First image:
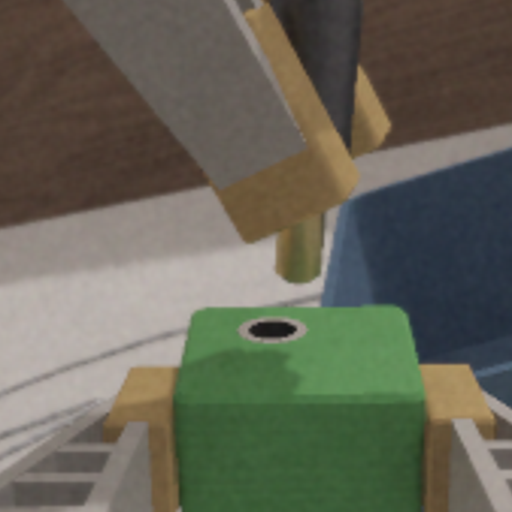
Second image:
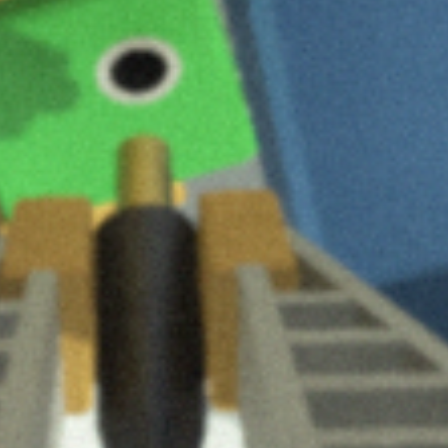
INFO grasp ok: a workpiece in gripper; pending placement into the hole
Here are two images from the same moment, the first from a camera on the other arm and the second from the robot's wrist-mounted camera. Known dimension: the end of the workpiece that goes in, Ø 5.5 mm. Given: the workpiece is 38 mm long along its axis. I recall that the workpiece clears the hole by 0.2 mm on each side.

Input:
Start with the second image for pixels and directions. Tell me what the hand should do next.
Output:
Tilt the workpiece's rear end 7 deg to the right and 5 deg nearer to the camera, pivoting on its tip. Move the workpiece 1 mm to the right and 3 mm nearer to the camera. Then guide it straight in.
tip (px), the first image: (297, 276)
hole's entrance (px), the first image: (272, 330)
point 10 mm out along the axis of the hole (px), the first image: (270, 251)
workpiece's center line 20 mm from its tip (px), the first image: (309, 111)
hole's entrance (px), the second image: (138, 70)
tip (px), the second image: (142, 147)
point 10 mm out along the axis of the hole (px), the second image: (151, 139)
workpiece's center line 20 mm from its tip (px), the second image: (148, 316)
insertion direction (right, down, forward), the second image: [-0.10, -0.73, 0.67]
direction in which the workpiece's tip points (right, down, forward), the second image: [0.00, -0.80, 0.59]
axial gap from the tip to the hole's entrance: 7 mm
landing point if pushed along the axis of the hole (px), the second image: (133, 97)
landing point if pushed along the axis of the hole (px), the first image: (298, 334)
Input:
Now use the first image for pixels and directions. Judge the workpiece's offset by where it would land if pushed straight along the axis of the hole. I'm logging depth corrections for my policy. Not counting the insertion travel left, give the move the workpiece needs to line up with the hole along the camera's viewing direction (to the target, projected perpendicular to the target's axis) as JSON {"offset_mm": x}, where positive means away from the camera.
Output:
{"offset_mm": 1}
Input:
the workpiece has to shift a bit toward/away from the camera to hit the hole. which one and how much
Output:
away, 1 mm
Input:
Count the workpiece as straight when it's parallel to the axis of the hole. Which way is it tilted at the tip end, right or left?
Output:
left
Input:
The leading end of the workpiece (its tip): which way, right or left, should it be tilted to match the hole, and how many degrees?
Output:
Right, 4°
